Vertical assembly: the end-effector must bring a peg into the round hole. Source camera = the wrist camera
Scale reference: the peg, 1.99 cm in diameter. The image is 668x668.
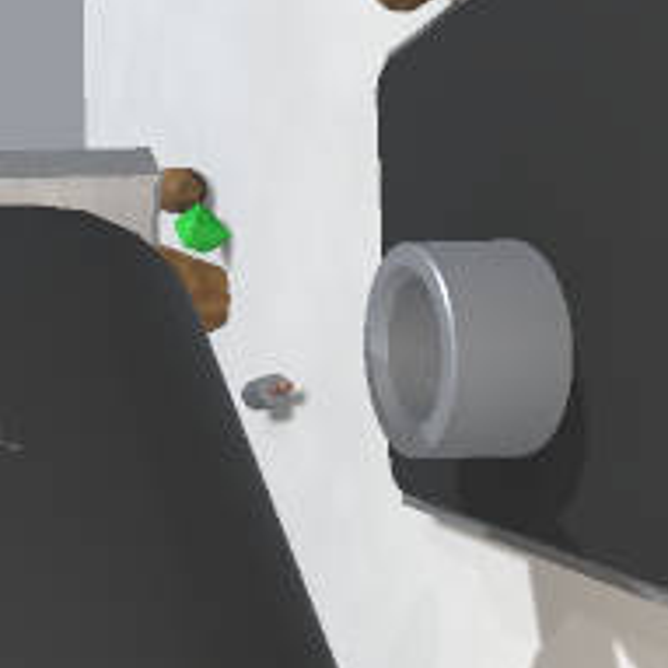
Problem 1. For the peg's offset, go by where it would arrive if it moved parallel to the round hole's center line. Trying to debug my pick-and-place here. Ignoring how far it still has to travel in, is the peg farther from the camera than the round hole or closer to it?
Farther
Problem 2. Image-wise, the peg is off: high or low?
High
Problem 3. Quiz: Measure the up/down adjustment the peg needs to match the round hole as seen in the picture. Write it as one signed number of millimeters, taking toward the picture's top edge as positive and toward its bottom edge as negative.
-10 mm
